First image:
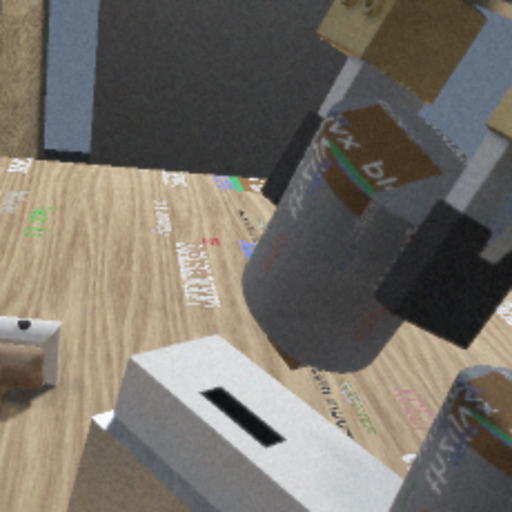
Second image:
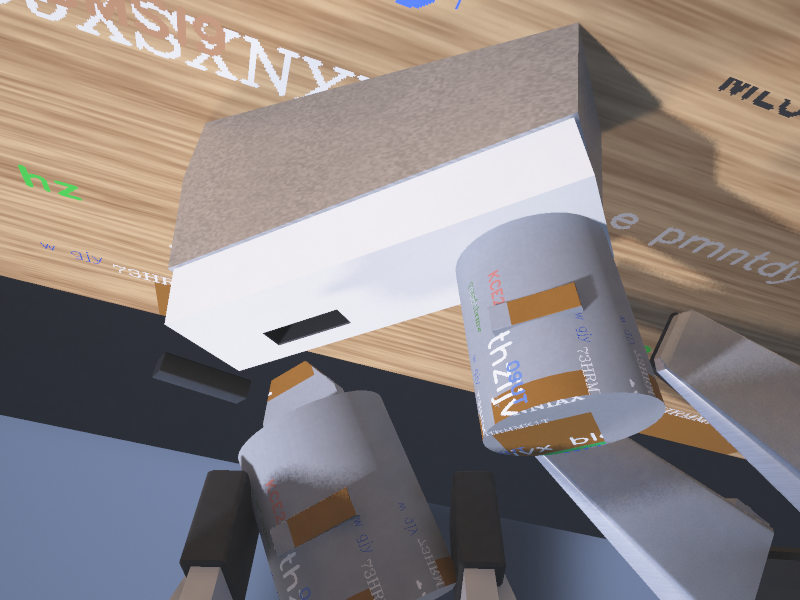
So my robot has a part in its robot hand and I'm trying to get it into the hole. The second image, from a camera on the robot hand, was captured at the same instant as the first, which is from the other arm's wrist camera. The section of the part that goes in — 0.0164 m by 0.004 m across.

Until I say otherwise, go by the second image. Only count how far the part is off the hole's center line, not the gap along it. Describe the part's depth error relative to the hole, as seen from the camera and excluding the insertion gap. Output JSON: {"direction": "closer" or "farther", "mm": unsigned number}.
{"direction": "closer", "mm": 5}

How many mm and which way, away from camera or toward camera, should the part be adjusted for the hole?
5 mm away from the camera.

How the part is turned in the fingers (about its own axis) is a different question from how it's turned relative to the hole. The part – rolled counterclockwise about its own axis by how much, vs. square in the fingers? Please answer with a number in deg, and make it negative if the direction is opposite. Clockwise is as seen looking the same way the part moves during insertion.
20.5

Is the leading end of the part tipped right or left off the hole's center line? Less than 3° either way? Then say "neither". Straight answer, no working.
Left

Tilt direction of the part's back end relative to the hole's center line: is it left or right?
Right

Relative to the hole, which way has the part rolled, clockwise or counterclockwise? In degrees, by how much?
Clockwise, 2.3°

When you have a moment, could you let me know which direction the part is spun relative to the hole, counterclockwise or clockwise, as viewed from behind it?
Clockwise
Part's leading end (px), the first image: x=282, y=353
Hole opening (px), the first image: x=242, y=416
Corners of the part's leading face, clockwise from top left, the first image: x=266, y=338, x=274, y=336, x=298, y=368, x=291, y=370
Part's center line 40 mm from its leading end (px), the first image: x=380, y=201
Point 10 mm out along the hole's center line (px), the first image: x=258, y=373
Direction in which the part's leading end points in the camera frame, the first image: [-0.30, 0.56, 0.77]
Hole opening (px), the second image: x=306, y=328
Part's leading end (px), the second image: x=290, y=372
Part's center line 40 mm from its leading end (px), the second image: x=362, y=570
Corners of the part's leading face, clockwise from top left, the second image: x=271, y=380, x=305, y=360, x=309, y=363, x=276, y=382
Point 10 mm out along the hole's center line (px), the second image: x=306, y=368
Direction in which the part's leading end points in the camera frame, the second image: [-0.39, -0.78, 0.48]
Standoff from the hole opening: 13 mm
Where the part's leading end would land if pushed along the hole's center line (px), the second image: x=292, y=316
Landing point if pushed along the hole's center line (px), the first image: x=261, y=409

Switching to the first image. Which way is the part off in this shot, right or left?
It's off to the right.

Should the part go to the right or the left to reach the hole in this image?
The left
